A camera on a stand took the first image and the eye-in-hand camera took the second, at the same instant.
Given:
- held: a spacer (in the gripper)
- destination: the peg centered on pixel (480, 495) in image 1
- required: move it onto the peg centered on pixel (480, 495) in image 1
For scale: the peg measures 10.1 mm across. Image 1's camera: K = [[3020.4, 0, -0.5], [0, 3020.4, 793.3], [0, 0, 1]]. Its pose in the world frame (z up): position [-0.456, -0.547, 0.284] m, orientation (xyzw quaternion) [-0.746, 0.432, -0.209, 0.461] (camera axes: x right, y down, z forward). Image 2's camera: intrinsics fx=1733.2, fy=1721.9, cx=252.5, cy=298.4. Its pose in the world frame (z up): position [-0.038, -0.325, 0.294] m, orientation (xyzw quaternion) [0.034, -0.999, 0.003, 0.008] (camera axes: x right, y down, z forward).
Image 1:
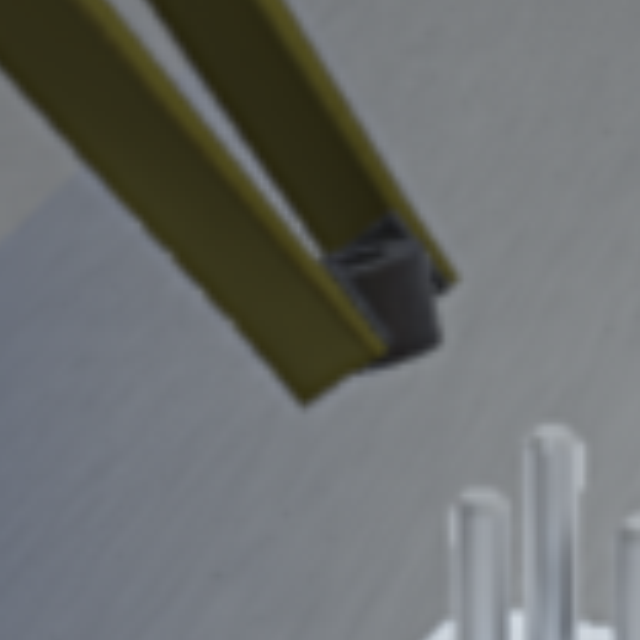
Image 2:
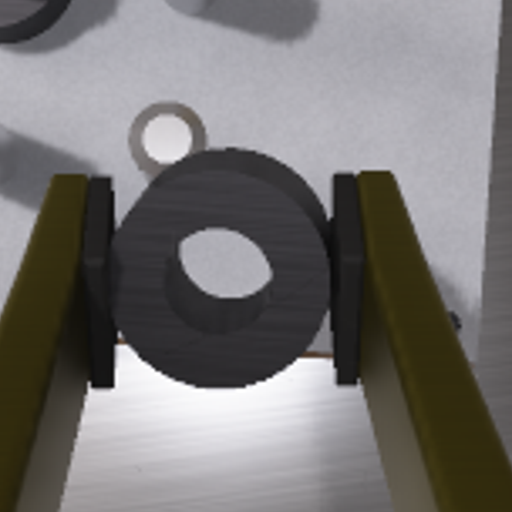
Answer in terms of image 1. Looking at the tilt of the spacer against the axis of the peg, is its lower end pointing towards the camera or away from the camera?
towards
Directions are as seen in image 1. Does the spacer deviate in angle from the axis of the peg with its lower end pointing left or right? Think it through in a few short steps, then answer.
Lower end at [374, 357]
10 mm back along its center line: [361, 298]
If it were straight, that would be at [372, 299]
The difference has a component of 11.6 px left
At about 6.19 px/mm, that's 11.6 / 6.19 = 1.9 mm
Its back end leans asin(1.9 / 10) = 11° that way, so its lower end points right
Final answer: right
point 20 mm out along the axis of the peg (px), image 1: [479, 384]
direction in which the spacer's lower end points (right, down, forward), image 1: [0.25, 0.92, 0.30]
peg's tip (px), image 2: [167, 138]
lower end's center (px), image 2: [229, 250]
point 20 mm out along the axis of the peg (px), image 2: [161, 121]
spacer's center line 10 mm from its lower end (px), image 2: [222, 269]
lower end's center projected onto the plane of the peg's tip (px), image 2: [229, 256]
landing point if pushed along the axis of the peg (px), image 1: [378, 502]
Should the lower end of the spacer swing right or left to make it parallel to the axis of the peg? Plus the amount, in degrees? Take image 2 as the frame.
5° left
